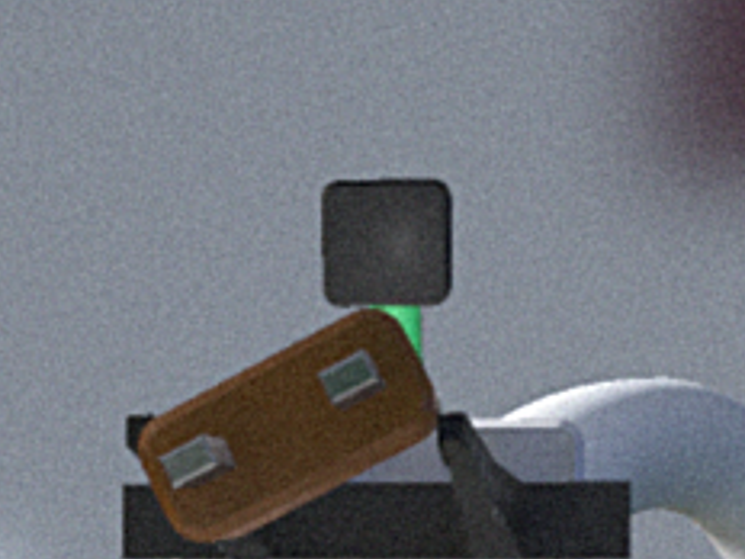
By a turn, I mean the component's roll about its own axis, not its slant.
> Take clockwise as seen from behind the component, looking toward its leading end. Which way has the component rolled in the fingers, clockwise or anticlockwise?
Clockwise

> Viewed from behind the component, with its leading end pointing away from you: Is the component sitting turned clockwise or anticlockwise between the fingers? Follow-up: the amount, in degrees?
Clockwise, 27 degrees

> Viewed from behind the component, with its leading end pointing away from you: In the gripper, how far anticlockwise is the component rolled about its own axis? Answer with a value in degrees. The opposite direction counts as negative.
-27
